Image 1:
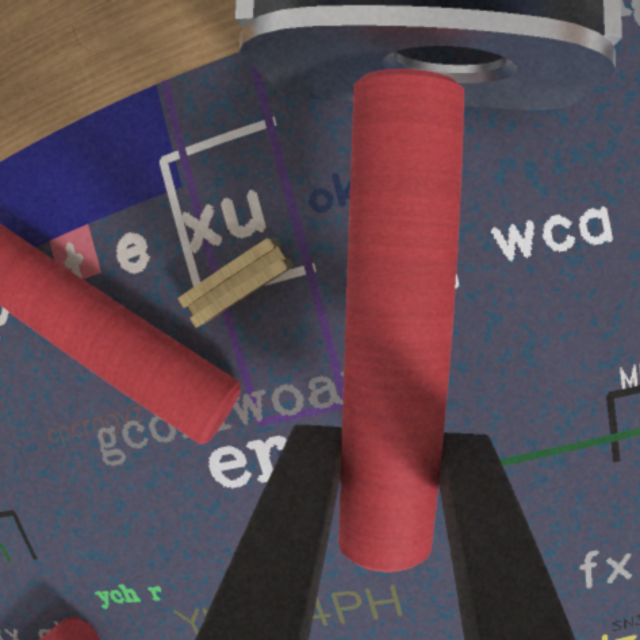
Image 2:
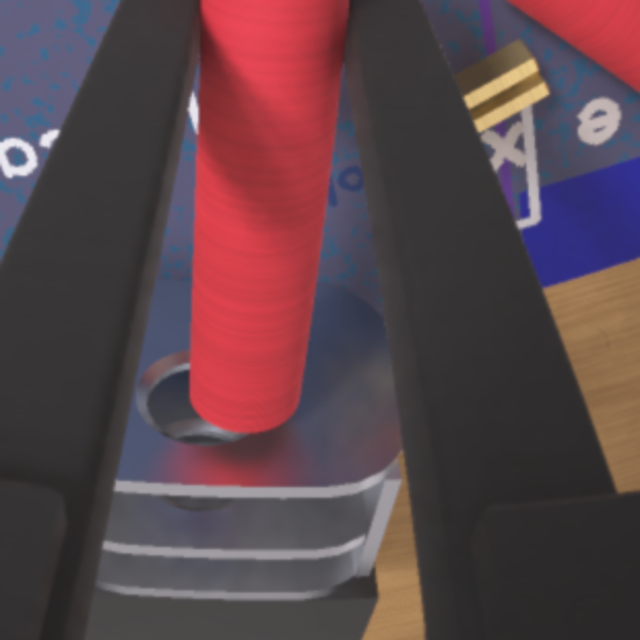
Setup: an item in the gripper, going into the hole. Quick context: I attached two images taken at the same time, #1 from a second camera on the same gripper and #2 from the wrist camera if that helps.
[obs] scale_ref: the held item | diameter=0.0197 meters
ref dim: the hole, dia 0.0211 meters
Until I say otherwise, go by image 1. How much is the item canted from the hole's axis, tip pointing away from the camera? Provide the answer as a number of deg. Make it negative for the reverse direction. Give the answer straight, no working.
0

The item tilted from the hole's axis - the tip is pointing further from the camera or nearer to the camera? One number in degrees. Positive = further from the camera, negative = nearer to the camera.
0

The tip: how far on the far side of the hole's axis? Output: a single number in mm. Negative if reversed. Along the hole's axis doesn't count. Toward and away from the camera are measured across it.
-4.3

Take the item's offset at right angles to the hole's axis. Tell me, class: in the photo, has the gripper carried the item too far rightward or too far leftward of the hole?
It has carried it too far leftward.

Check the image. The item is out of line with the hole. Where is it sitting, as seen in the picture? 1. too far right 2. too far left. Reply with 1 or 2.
2

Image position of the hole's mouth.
(449, 66)

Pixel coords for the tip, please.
(409, 81)

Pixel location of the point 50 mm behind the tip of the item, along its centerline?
(397, 350)

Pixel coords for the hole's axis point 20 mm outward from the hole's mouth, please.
(446, 167)

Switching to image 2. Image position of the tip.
(244, 396)

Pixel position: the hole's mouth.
(203, 395)

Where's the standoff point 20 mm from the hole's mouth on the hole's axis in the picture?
(206, 320)

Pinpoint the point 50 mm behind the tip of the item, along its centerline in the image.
(263, 171)

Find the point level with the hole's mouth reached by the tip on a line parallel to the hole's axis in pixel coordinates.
(242, 412)

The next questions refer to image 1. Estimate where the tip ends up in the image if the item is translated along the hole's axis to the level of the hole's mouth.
(409, 57)

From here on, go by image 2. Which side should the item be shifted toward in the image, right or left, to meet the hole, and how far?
Left, 7.5 mm

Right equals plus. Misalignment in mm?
7.5 mm

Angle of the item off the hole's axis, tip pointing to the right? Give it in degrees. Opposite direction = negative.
0
